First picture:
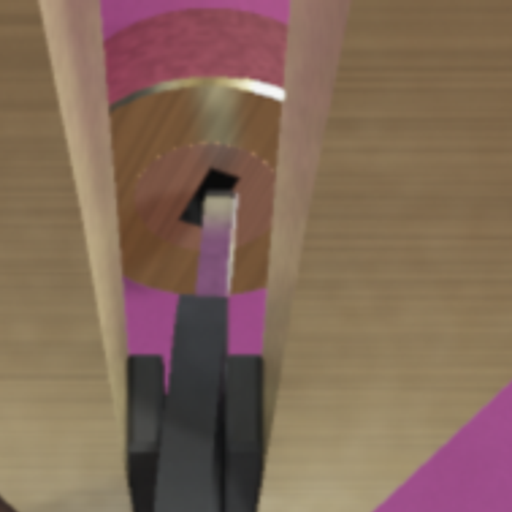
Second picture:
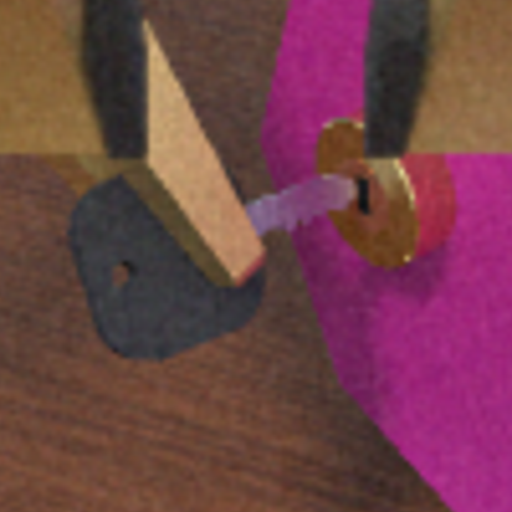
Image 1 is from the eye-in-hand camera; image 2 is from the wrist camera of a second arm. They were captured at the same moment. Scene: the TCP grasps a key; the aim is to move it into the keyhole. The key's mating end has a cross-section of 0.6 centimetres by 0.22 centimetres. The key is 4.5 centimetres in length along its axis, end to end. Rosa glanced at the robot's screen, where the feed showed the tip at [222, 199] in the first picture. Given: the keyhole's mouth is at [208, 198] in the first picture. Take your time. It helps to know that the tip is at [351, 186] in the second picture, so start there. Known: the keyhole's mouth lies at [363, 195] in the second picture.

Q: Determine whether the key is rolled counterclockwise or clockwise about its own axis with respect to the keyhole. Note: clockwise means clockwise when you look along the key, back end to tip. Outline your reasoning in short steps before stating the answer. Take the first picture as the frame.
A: Across its tip, its midline runs from [208, 198] to [236, 200]
Matched to the keyhole, that would run from [209, 194] to [235, 204]
So it's rolled about 24° counterclockwise
Answer: counterclockwise

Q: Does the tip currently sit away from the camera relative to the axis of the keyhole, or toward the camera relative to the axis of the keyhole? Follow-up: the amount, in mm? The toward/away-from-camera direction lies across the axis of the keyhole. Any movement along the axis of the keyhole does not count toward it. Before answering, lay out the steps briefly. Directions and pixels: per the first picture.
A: The first picture: tip at [222, 199], keyhole at [208, 198]
The second picture: tip at [351, 186], keyhole at [363, 195]
Let g be the gap along the axis, d the offset away from the first picture's camera, and s the offset to the right in the first picture
s ≈ 1.1 mm
In the first picture it looks 0.1 mm out along the axis: 0.72 g + 0.69 d = 0.1
In the second picture it looks -1.9 mm across the axis (down is positive): 0.98 d + 0.2 s = -1.9
Solving: g = 2.2 mm, d = -2.2 mm
Answer: 2.2 mm toward

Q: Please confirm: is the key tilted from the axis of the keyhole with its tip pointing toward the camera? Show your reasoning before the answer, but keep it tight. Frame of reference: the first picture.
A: If it were straight, the key would be seen about 46° from end-on
It's seen about 43° from end-on
Its back end leans 46 - 43 = 3° toward the camera, so its tip points away from the camera
Answer: no

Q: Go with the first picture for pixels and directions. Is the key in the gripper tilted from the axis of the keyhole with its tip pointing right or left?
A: right

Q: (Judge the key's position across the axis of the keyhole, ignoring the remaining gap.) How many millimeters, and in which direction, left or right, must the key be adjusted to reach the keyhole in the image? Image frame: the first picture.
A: 1.1 mm, left

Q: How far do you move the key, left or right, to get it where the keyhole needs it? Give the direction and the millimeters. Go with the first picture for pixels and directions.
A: 1.1 mm left
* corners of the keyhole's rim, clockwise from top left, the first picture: [209, 166], [241, 176], [207, 229], [177, 219]
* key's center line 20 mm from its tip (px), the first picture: [204, 394]
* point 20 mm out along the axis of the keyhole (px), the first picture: [209, 398]
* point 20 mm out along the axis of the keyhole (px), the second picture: [258, 245]
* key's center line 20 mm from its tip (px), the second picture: [238, 230]
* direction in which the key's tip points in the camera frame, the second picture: [0.84, -0.34, 0.42]
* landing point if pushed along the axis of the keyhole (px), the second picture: [362, 181]
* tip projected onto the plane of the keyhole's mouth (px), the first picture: [222, 178]

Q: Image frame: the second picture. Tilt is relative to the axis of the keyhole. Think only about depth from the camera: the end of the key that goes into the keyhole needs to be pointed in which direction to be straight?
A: Away from the camera

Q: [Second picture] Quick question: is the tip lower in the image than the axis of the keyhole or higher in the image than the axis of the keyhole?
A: higher

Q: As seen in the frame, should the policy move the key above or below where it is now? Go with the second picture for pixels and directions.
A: Below

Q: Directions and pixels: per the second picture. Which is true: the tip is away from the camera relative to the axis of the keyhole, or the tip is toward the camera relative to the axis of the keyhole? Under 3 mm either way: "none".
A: none

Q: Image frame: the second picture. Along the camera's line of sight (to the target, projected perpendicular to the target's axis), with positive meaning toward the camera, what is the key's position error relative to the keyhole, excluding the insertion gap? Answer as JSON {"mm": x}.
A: {"mm": 1.5}
